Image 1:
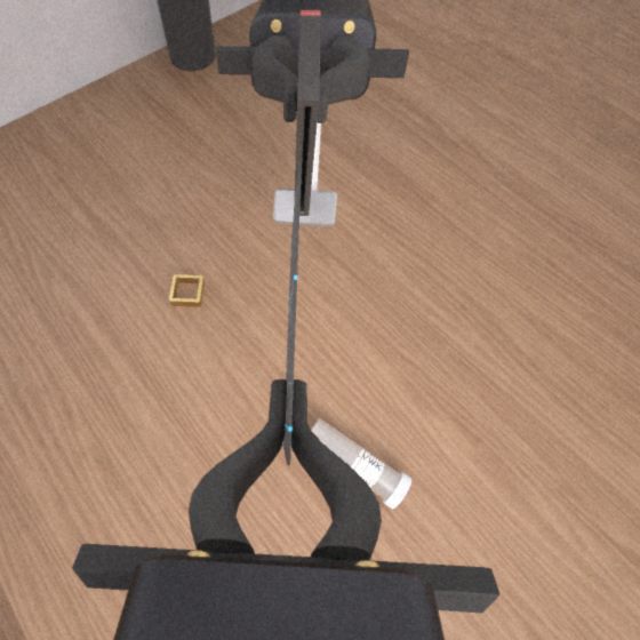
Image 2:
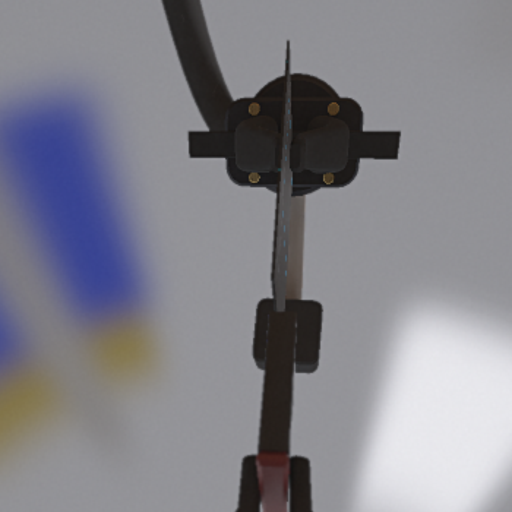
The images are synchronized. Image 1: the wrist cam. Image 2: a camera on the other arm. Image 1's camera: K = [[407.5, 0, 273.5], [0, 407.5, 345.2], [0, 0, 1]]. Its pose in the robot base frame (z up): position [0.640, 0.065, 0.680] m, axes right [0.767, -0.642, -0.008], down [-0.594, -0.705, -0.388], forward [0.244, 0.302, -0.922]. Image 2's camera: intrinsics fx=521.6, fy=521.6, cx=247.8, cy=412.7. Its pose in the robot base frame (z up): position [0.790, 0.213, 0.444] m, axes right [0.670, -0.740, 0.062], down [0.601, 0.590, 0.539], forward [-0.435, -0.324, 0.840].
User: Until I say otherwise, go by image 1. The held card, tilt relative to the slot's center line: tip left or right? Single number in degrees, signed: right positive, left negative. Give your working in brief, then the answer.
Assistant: Tip at (295, 206)
50 mm back along its center line: (290, 344)
If it were straight, that would be at (291, 340)
The difference has a component of 1.1 px left
At about 3.03 px/mm, that's 1.1 / 3.03 = 0.4 mm
Its tail end leans asin(0.4 / 50) = 0° that way
=> 0
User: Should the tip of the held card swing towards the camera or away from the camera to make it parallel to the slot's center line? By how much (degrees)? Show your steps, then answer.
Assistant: Tip at (295, 206)
50 mm back along its center line: (290, 344)
If it were straight, that would be at (291, 340)
The difference has a component of 5.5 px away from the camera
At about 0.87 px/mm, that's 5.5 / 0.87 = 6.3 mm
Its tail end leans asin(6.3 / 50) = 7° that way, so its tip points towards the camera
=> Away, 7°
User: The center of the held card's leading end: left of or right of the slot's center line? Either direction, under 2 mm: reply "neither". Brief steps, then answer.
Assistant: Tip at (295, 206), slot at (304, 169)
Gap along the axis ≈ 18.1 mm
Pushed straight in, it lands at (296, 164)
Its miss has a component of 7.4 px left
Scale that way ≈ 2.69 px/mm
Offset = 7.4 / 2.69 = 2.8 mm
=> Left
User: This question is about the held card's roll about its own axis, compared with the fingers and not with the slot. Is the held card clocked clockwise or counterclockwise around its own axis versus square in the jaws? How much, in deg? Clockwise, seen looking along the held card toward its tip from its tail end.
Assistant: Clockwise, 2°
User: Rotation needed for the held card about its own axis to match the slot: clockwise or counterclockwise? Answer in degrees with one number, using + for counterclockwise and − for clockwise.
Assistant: 2
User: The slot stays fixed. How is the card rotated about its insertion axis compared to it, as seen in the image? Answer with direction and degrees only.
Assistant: clockwise 2 degrees
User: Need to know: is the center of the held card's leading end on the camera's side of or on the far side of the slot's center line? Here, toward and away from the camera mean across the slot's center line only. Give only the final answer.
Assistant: Camera's side
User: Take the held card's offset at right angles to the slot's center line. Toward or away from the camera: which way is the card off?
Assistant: Toward the camera
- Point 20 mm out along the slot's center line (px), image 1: (302, 215)
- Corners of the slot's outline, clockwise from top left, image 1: (304, 108), (310, 108), (303, 211), (299, 211)
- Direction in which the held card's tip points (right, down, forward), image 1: [0.04, -0.99, 0.15]
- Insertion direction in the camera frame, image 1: [0.04, -0.96, 0.28]
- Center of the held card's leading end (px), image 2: (277, 327)
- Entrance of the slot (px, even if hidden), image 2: (282, 375)
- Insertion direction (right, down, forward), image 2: [-0.09, 0.90, -0.43]
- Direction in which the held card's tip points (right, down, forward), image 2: [-0.07, 0.95, -0.32]
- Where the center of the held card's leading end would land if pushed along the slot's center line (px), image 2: (273, 378)
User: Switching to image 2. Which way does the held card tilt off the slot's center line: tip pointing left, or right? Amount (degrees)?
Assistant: Right, 1°
